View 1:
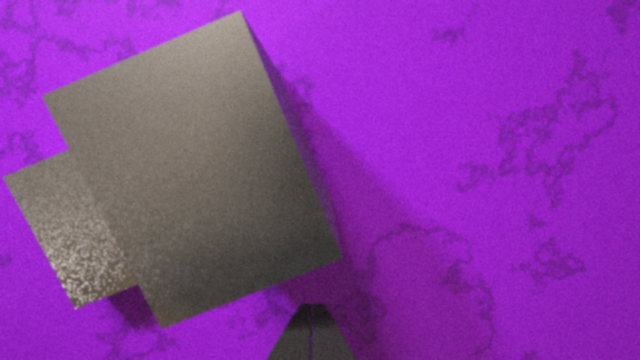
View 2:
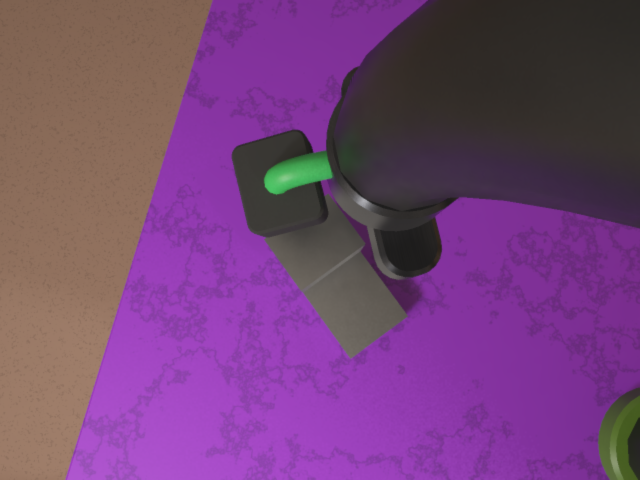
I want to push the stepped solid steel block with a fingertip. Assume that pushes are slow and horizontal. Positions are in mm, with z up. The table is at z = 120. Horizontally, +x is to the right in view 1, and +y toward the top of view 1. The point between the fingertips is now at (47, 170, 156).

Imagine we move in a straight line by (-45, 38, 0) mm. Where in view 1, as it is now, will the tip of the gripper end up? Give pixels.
(161, 207)

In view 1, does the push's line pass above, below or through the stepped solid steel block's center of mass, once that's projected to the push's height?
Below it

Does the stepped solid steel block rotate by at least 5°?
Yes
